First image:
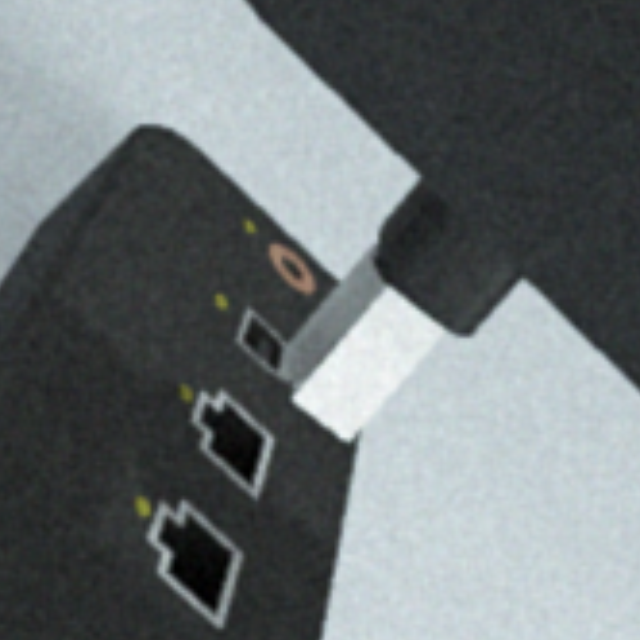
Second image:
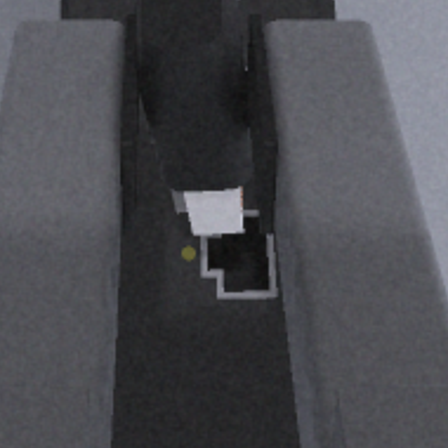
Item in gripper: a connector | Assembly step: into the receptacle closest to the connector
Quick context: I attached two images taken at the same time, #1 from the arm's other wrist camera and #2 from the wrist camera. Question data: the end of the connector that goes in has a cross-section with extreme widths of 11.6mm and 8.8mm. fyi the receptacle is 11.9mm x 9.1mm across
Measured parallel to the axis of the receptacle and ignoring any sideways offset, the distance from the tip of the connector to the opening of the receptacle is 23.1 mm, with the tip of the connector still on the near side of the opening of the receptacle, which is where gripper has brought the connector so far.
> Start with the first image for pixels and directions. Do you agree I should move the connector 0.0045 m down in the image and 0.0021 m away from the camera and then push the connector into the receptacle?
Not yet. Swing the connector's back end 8° down in the image, pivoting on its tip. Then make that move, and slide it straight in.
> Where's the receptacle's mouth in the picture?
[201, 562]
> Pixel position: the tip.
[324, 396]
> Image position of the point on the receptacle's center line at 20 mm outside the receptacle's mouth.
[338, 445]
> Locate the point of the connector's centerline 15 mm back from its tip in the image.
[421, 283]
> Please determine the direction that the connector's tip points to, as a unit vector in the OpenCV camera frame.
[-0.59, 0.74, 0.32]
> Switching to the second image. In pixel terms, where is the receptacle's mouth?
[244, 253]
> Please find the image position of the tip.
[217, 194]
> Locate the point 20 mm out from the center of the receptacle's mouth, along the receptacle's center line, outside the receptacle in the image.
[252, 198]
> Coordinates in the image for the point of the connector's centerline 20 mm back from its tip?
[203, 118]
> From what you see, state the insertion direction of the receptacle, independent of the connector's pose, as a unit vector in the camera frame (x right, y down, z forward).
[0.00, 0.57, 0.82]
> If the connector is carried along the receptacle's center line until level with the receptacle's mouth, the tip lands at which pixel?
[212, 258]
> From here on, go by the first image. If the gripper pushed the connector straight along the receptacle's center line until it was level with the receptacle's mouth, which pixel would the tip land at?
[164, 534]
